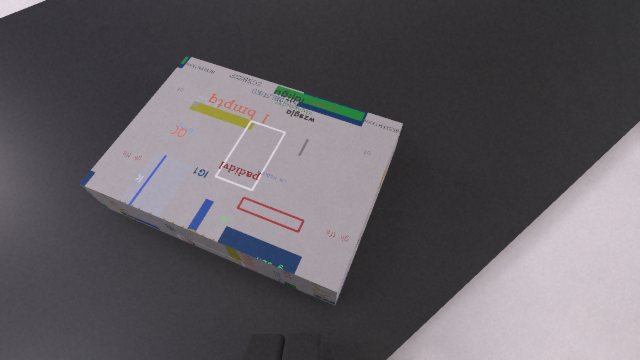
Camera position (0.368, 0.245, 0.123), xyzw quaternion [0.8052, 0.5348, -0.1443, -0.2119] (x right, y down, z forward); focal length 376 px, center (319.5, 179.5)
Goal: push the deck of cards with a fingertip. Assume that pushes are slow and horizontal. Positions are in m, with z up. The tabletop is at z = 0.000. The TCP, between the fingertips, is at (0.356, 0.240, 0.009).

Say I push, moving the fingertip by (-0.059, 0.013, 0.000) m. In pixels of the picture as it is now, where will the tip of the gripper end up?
(262, 170)

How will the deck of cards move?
It slides, and turns counterclockwise by about 25° (seen from above).
